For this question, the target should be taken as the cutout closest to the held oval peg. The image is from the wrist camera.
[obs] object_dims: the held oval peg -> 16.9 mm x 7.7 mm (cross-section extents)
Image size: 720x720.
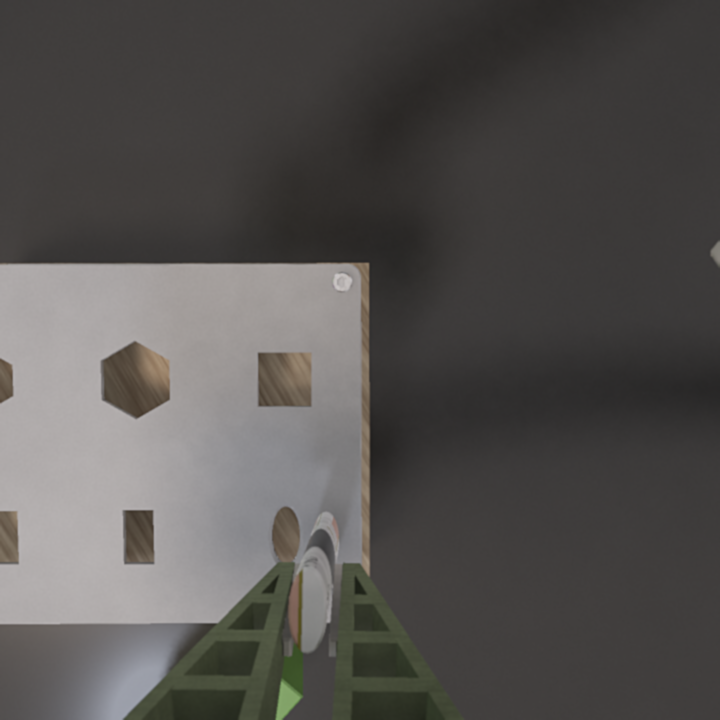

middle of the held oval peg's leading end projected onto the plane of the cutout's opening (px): (326, 536)
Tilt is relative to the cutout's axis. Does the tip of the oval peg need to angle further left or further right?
Further left
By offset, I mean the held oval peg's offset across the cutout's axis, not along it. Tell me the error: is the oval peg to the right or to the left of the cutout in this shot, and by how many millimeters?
To the right, 12 millimeters
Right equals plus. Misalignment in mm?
12 mm
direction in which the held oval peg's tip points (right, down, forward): [0.00, 0.05, 1.00]
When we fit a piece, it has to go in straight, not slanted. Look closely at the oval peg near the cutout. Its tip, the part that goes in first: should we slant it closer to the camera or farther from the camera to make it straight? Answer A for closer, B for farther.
A
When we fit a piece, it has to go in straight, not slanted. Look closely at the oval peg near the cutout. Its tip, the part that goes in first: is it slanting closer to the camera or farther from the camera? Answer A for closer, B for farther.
B
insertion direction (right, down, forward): [-0.01, -0.05, 1.00]
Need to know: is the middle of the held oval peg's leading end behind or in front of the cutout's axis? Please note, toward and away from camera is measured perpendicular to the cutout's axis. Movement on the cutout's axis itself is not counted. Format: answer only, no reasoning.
in front
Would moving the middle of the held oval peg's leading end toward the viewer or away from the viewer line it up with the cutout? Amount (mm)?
away, 3 mm
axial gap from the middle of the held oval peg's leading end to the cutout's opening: 4 mm
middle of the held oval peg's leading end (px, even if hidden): (325, 540)
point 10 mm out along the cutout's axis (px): (281, 548)
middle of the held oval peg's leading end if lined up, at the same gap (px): (284, 540)
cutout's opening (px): (285, 536)
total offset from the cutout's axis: 12 mm
